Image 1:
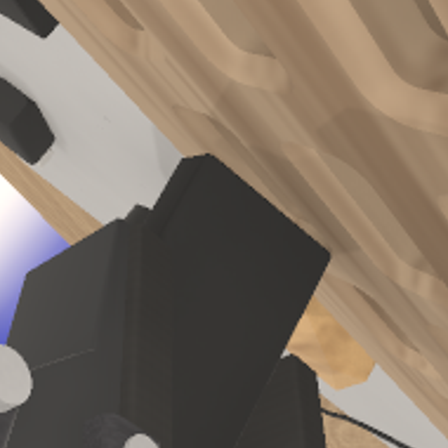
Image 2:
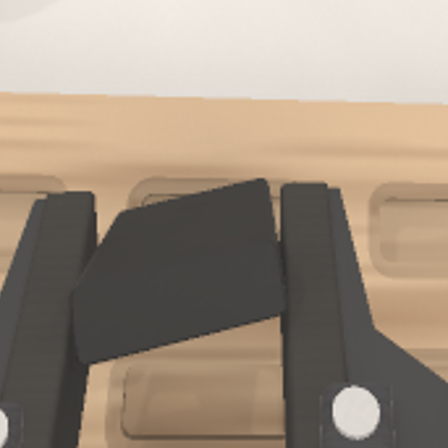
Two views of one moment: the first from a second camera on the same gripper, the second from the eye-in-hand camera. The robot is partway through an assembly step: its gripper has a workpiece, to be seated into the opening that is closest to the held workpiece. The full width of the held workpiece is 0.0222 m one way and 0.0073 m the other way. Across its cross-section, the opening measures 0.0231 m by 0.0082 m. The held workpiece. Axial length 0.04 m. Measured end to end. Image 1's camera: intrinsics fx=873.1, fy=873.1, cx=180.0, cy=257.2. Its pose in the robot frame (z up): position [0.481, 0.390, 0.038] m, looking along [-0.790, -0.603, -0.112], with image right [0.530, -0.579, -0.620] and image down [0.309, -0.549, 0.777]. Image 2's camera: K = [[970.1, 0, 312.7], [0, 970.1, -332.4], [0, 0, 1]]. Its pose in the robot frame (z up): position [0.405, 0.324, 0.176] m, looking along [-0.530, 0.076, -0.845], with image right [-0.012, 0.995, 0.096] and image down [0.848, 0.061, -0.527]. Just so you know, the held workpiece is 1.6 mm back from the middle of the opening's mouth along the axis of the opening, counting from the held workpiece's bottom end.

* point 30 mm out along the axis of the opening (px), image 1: (98, 378)
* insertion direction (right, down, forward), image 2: [-0.10, 0.53, 0.84]
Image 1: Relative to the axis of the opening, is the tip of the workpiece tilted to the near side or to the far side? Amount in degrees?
far side, 9°
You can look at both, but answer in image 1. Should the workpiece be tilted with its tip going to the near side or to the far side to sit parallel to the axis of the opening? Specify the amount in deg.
near side, 9°
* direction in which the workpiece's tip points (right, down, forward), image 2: [-0.07, 0.33, 0.94]
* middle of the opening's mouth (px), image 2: (219, 226)
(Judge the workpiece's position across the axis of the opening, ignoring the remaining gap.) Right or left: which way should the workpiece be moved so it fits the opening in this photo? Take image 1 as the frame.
left
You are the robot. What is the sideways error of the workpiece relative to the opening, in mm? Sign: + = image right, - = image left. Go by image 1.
+2.3 mm
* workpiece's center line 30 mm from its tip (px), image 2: (184, 277)
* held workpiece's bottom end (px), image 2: (195, 221)
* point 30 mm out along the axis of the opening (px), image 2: (222, 216)
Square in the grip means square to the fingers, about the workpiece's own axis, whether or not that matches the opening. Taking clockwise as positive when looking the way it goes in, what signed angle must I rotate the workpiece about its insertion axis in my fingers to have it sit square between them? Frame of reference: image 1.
10°
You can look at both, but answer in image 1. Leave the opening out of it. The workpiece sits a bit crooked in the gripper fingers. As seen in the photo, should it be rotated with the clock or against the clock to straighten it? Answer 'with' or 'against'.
with
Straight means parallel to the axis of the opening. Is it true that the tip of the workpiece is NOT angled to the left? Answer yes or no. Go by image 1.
no
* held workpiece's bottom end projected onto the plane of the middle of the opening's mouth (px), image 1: (266, 197)
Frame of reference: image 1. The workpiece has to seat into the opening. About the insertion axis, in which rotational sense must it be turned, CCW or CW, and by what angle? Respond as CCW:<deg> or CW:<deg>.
CW:13
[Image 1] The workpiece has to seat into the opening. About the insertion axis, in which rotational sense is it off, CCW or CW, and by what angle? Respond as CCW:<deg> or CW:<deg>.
CCW:13
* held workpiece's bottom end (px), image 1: (258, 207)
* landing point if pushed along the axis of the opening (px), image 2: (196, 222)
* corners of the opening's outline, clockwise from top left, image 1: (181, 114), (221, 127), (322, 245), (281, 226)
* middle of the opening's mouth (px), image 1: (254, 182)
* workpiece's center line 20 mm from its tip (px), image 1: (182, 347)
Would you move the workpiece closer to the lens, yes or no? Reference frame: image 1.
Yes
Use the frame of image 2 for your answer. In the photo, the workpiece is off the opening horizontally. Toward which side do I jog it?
The right side
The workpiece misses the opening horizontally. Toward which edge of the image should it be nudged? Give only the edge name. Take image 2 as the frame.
right
